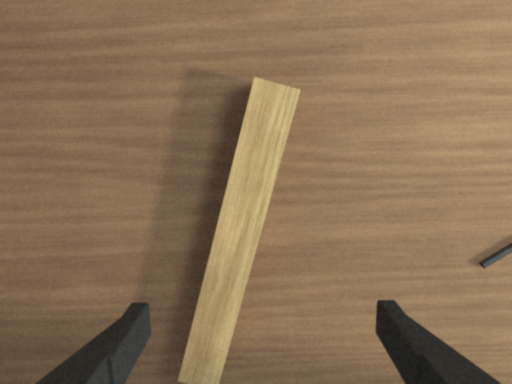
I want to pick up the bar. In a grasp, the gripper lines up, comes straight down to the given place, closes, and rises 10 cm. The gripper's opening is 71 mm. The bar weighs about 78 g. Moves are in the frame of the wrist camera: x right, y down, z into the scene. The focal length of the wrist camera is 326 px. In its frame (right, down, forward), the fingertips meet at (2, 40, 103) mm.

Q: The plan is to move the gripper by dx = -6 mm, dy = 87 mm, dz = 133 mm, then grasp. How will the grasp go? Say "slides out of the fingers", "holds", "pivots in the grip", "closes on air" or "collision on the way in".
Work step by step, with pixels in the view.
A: Open fingertips: (201, 367) and (299, 366)
Their height above the table: 10 mm
Way in: a finger hits the bar at (196, 372).
Answer: collision on the way in
